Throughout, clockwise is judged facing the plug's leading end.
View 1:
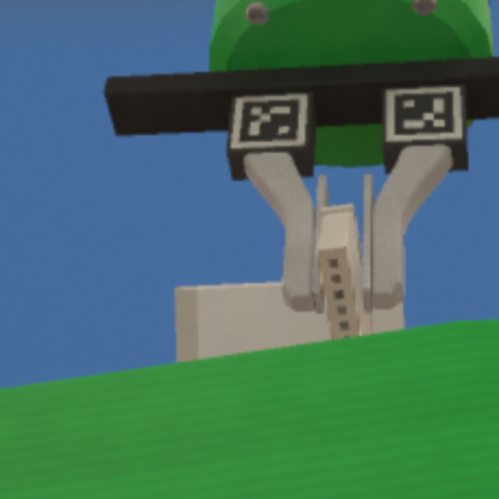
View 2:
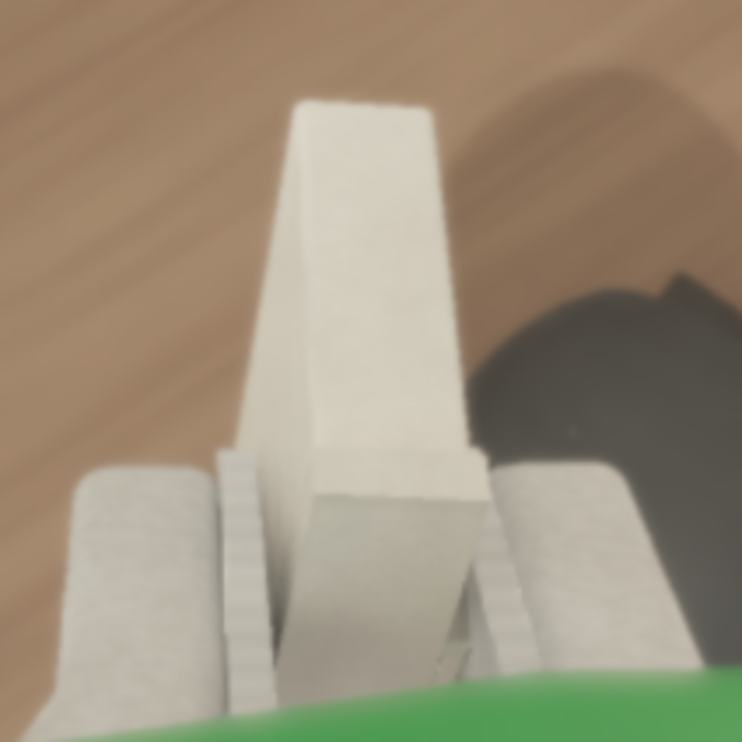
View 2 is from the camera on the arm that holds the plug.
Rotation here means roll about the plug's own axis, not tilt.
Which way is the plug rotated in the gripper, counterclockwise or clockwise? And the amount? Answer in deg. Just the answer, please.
counterclockwise, 5 deg
